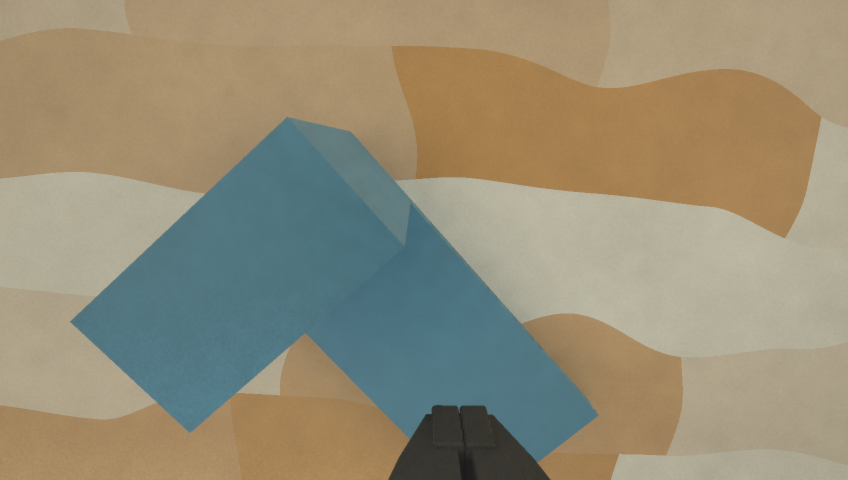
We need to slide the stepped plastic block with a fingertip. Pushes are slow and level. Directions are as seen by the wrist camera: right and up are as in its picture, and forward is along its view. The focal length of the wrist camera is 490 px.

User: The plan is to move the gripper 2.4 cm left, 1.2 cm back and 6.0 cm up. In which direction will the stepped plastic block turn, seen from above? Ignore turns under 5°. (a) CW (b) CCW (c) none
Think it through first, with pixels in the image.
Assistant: The push goes from (457, 444) to (343, 172).
In the image, it goes mostly up.
The center of mass is at (351, 287). Projected to the push's height, it's at (336, 319).
The push's line passes right of the center of mass.
Pushing up, right of the center of mass, turns it counterclockwise.
Answer: b

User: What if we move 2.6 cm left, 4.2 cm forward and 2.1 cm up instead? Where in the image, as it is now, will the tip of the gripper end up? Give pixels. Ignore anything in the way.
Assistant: (364, 322)

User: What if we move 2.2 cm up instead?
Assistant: (457, 349)
